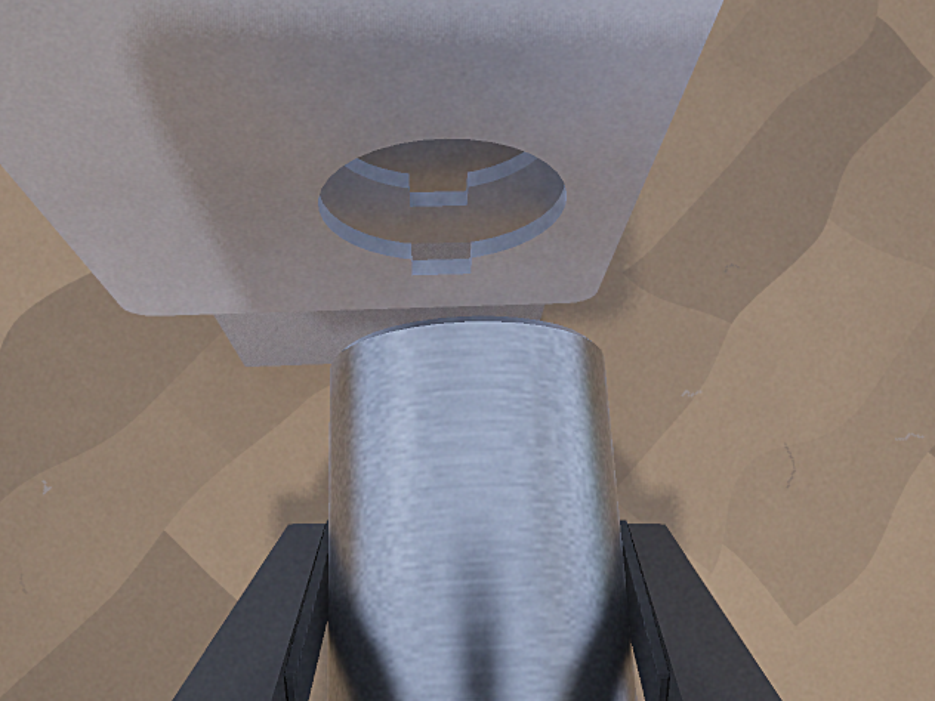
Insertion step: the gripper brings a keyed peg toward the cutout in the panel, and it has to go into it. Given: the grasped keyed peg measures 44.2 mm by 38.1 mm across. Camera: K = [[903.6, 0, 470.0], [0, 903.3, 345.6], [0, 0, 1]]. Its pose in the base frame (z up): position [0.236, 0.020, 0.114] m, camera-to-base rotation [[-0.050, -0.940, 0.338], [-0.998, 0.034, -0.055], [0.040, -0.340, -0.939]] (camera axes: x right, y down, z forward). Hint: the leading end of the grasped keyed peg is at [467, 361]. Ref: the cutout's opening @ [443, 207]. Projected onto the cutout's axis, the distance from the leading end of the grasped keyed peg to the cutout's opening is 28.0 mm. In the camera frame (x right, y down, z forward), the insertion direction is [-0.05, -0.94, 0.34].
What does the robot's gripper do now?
Turn the keyed peg 3 deg clockwise, as seen from its back end. Shift the keyed peg 2.4 mm to the left and 6.3 mm away from the viewer. Then slide it straight in.

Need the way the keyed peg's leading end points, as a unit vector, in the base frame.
[1.00, -0.01, 0.01]

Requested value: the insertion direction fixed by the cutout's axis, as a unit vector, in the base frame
[1.00, 0.00, 0.00]

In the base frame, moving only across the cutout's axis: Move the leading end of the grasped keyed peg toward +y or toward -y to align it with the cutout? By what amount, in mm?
2.2 mm +y

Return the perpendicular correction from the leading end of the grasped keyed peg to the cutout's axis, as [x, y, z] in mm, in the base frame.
[0.0, 2.2, -6.4]
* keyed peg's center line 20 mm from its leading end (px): [473, 503]
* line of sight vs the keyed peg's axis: 72 deg
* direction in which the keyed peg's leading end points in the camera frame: [-0.04, -0.94, 0.33]
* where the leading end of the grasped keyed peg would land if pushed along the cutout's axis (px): [458, 186]
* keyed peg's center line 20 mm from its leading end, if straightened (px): [474, 503]
